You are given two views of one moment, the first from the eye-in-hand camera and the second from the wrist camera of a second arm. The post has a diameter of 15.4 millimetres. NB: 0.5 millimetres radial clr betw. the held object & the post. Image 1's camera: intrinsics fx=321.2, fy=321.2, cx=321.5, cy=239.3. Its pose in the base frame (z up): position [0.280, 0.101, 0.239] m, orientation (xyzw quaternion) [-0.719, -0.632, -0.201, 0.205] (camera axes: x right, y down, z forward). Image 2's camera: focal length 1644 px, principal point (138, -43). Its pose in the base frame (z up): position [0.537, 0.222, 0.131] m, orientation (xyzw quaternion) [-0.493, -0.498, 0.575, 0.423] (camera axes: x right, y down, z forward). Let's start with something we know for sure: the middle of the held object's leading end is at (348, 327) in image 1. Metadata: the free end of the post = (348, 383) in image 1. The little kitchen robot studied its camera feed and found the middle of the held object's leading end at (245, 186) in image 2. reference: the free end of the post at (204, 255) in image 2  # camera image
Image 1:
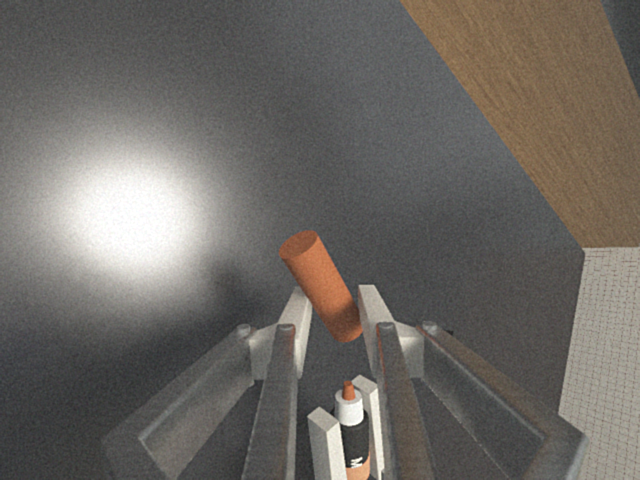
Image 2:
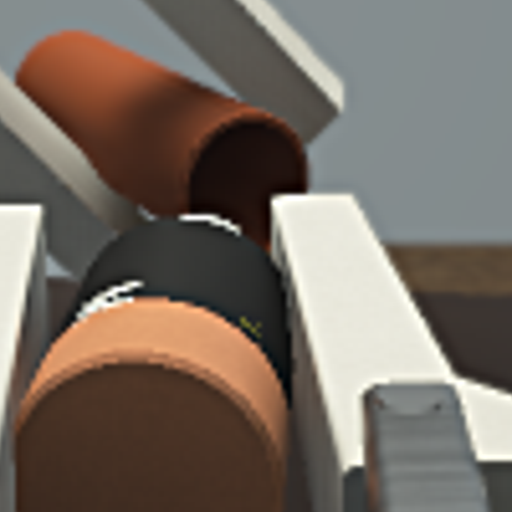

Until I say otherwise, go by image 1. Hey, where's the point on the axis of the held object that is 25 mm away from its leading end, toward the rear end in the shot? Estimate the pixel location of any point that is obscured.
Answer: (328, 294)
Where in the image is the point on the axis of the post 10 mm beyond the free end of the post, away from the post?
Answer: (347, 365)
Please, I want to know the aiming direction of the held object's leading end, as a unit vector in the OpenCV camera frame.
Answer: [0.42, 0.76, 0.49]
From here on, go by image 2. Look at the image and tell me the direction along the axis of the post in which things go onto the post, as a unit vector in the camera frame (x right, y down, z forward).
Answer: [-0.13, 0.16, -0.98]
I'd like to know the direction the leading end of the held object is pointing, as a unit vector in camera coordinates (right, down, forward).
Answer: [0.42, 0.14, -0.90]
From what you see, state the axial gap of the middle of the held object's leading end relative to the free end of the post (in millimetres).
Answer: 30
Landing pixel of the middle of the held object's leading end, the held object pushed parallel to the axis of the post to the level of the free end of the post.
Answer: (226, 270)
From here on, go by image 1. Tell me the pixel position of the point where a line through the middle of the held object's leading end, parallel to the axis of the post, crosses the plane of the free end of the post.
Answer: (349, 380)
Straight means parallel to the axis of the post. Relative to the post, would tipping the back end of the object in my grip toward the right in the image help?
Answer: Yes
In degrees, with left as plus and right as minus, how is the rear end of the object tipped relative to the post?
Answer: +21°
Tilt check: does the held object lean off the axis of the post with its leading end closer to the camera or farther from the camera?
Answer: Farther
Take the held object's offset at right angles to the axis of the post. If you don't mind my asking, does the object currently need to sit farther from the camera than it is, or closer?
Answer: closer
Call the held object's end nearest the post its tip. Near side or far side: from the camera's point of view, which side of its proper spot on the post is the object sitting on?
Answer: Far side
